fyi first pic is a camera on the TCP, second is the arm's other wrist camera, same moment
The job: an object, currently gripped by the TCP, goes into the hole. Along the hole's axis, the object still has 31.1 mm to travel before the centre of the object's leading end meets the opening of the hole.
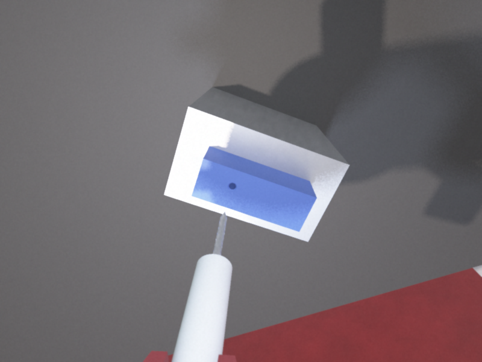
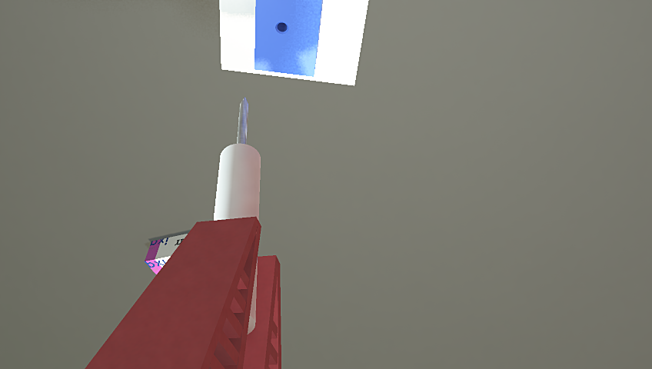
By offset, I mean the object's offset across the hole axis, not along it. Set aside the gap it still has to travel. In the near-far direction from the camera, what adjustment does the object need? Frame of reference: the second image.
Move it nearer the camera.

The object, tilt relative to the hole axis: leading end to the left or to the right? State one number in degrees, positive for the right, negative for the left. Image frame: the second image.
-7

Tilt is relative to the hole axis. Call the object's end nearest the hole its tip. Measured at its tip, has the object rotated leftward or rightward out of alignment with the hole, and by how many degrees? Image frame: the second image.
Leftward, 7°

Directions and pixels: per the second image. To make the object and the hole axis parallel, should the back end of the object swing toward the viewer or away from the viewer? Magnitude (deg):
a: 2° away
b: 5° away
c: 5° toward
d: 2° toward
a

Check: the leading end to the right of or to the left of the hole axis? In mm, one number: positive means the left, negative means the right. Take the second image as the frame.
5

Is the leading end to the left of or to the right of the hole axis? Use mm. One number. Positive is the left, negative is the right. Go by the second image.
5
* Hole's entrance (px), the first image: (232, 186)
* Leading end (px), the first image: (224, 211)
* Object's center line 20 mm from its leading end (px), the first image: (215, 259)
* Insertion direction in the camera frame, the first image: [0.04, -0.40, 0.92]
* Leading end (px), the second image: (244, 97)
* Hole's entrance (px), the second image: (282, 28)
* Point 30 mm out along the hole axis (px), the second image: (267, 90)
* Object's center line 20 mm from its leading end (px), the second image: (241, 151)
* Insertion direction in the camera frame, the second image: [0.06, -0.70, 0.71]
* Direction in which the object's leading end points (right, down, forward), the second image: [-0.06, -0.70, 0.72]
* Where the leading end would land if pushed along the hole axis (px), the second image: (262, 32)
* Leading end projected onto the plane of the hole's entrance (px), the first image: (231, 173)
